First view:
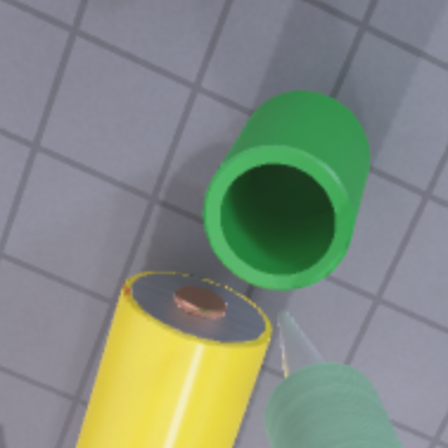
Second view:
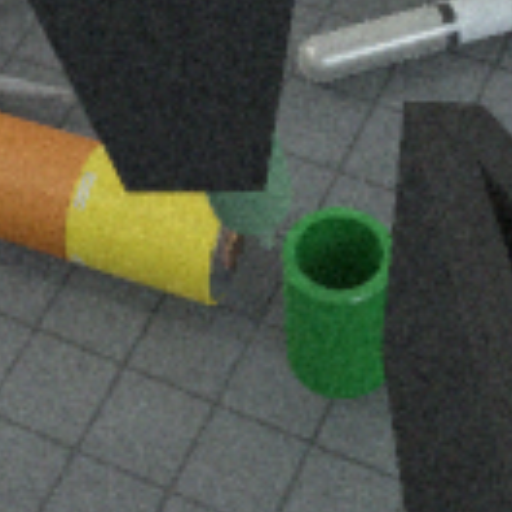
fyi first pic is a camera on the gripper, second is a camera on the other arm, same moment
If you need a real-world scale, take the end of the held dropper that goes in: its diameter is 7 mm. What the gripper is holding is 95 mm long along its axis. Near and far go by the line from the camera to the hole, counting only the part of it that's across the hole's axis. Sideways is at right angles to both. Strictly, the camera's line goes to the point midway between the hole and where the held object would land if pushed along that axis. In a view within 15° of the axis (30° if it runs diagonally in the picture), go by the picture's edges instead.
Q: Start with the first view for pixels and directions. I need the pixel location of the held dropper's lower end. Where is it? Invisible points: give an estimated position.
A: (283, 315)

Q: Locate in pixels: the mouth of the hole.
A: (277, 220)

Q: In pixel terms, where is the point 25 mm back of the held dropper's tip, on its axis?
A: (323, 417)

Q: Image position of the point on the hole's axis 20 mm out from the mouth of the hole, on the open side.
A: (253, 279)

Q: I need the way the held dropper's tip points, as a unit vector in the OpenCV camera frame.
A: [-0.28, -0.50, 0.82]

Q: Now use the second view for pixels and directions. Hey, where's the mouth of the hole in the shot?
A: (339, 252)

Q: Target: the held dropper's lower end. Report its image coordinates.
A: (268, 246)

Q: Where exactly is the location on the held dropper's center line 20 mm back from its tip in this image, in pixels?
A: (254, 203)

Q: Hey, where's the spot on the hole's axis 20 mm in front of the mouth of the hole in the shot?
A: (337, 175)

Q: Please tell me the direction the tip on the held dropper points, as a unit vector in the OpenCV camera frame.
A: [0.17, 0.48, 0.86]

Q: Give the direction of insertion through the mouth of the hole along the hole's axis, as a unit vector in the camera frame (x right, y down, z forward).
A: [0.09, 0.72, 0.69]

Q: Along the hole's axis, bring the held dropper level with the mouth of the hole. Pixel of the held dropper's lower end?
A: (268, 256)

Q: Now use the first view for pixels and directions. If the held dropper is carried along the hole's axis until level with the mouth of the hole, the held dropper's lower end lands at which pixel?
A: (286, 307)

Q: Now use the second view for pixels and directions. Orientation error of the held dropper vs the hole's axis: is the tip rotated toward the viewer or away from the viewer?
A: away

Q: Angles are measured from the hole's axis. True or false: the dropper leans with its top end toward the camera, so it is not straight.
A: True

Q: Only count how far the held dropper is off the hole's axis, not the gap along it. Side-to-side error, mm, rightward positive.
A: -11.1 mm

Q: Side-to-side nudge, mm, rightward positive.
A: 11.1 mm

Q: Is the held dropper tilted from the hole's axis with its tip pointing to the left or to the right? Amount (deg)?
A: right, 4.5 deg

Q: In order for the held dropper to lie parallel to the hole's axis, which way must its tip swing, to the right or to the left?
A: left

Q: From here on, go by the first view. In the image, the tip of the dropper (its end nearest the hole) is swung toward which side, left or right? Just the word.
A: left

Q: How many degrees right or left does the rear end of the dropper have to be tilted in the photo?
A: 17.3° left.
